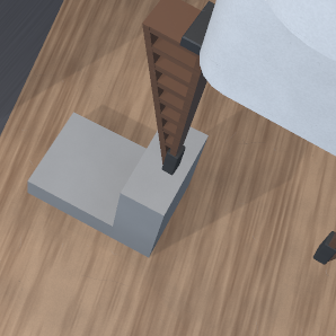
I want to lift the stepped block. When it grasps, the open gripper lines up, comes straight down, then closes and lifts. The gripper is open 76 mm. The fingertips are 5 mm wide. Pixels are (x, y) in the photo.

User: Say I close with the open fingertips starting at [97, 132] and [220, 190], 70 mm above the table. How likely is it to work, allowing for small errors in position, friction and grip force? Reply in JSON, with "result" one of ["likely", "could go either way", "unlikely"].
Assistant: {"result": "unlikely"}
